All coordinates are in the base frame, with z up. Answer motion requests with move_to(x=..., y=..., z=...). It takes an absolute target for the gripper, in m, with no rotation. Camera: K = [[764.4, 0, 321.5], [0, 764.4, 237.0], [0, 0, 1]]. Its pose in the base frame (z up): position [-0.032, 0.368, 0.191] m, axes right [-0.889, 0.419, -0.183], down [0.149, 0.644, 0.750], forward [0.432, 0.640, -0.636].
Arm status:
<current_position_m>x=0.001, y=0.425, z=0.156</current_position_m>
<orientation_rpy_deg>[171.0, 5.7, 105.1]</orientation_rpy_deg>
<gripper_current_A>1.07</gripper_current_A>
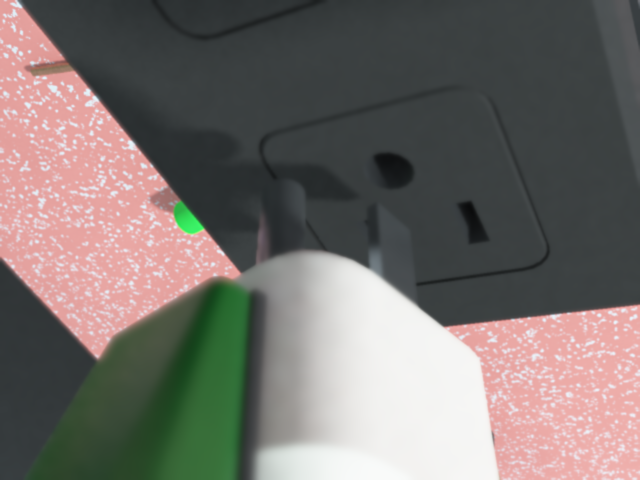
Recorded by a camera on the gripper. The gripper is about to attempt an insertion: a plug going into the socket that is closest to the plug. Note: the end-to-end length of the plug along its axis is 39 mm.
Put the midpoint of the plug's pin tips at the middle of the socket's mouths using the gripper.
move_to(x=-0.007, y=0.432, z=0.149)
